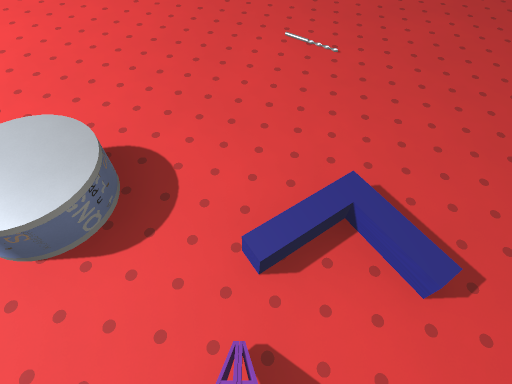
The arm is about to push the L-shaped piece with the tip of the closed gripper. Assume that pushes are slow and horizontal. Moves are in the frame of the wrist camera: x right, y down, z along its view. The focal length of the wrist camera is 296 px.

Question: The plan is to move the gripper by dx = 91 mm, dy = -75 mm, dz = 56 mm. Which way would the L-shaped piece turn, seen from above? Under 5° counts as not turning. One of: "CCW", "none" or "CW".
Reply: none
